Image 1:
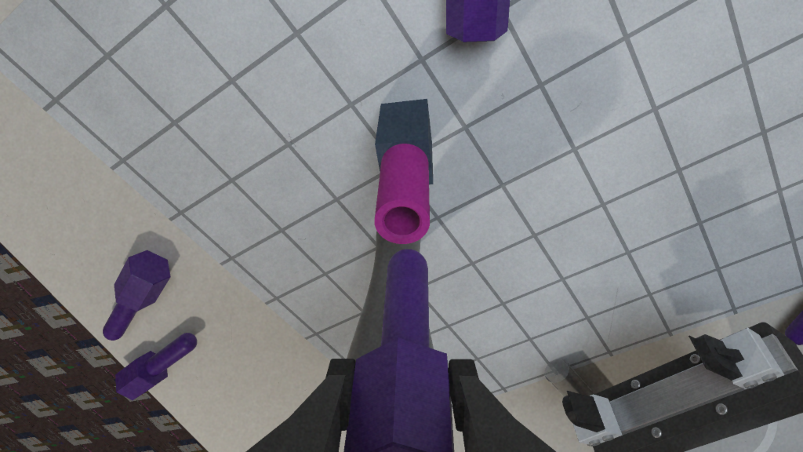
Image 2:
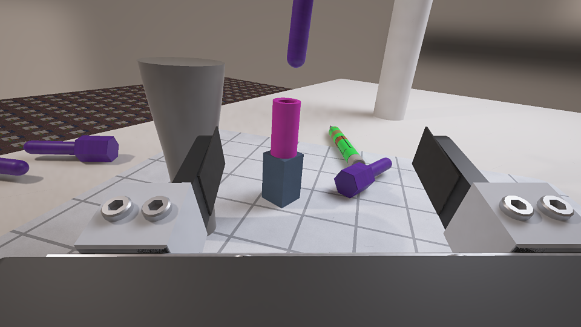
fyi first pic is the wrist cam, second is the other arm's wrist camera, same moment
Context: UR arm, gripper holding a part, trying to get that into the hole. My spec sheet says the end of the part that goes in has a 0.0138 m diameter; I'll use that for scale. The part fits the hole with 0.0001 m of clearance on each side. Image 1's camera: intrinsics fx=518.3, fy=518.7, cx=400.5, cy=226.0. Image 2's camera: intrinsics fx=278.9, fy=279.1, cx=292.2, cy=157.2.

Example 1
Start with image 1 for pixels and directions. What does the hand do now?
Swing the part's back end 4° away from the viewer, pivoting on its tip. Shift the part 2.8 mm to the left and 3.5 mm away from the viewer. Then slide it straight in.
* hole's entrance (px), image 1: (402, 222)
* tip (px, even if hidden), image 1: (408, 257)
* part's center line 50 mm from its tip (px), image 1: (404, 367)
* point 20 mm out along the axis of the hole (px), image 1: (400, 255)
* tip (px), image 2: (295, 67)
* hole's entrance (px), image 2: (286, 100)
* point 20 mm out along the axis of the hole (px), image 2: (288, 73)
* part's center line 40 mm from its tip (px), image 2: (302, 6)
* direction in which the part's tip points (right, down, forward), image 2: [-0.13, 0.93, 0.35]
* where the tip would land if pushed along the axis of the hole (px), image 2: (292, 101)
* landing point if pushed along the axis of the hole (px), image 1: (409, 215)
